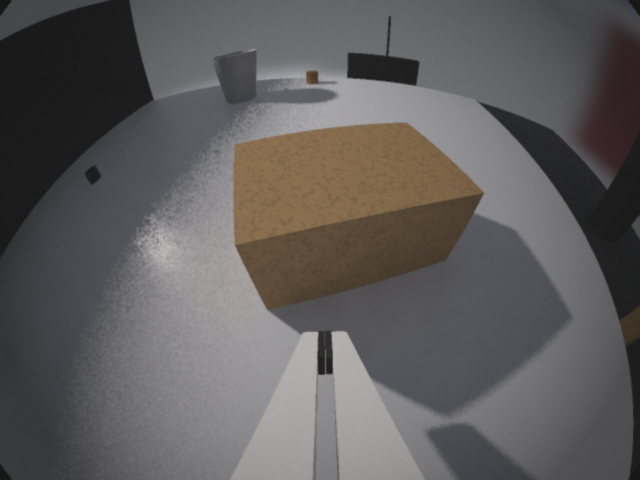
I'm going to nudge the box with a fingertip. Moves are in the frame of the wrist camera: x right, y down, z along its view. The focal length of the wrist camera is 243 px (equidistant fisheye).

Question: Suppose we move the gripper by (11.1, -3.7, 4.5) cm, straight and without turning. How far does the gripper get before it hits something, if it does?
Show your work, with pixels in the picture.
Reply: Path of the gripper's tip: (324, 339) to (490, 241)
Height above the table: 4.1 cm to 2.7 cm
Nothing is in the way.
Answer: All the way
